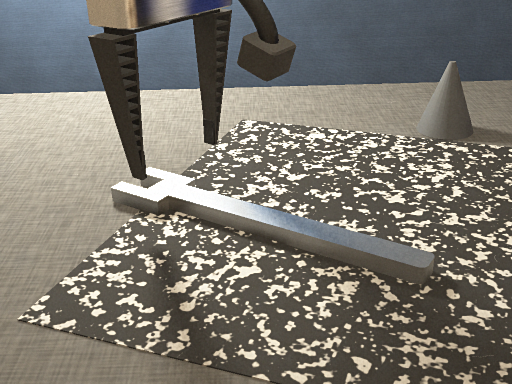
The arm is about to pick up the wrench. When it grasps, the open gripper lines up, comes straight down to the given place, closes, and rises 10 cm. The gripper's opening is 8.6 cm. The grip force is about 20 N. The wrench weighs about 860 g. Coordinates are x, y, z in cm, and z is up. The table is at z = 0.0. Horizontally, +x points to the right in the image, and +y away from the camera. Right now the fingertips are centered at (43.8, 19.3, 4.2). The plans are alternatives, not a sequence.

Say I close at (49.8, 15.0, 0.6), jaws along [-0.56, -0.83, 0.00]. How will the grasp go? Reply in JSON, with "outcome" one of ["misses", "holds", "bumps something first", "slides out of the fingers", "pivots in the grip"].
{"outcome": "holds"}

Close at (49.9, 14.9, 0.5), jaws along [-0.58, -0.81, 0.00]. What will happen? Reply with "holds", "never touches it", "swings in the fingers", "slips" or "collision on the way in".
holds

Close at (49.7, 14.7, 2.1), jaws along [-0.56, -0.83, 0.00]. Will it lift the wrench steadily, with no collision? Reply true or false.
false

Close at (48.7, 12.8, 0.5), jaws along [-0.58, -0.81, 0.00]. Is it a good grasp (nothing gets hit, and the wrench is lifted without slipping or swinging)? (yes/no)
yes

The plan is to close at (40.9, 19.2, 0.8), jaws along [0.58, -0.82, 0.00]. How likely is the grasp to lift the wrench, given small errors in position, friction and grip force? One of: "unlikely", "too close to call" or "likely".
too close to call

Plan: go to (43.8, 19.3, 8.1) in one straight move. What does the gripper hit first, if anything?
Nothing
